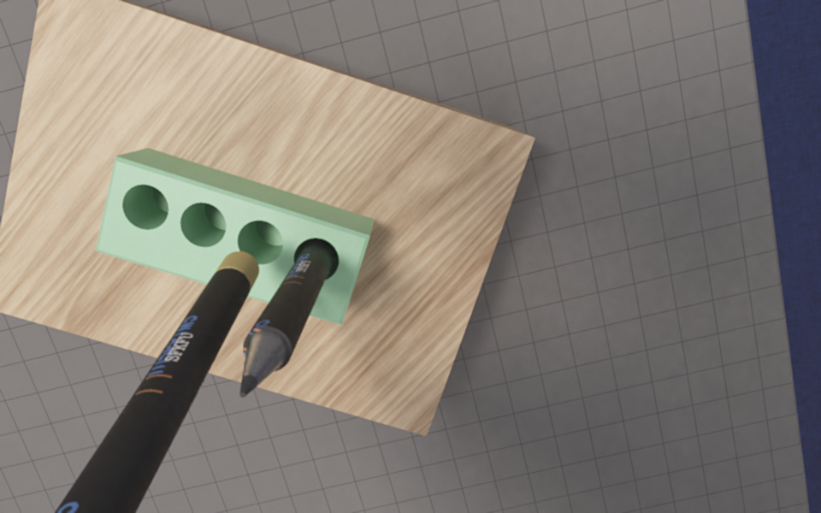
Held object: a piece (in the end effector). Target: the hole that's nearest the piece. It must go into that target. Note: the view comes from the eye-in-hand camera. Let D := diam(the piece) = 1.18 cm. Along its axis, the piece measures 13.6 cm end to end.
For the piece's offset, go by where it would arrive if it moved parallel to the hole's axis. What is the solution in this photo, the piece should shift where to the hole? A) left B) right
A

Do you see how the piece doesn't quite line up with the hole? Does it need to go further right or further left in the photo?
It needs to go further left.

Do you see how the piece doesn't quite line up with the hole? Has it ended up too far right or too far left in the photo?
It's ended up too far right.

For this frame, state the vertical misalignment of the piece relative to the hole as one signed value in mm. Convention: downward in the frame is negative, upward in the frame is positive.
-0.7 mm

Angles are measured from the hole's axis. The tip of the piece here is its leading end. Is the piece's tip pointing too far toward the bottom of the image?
No
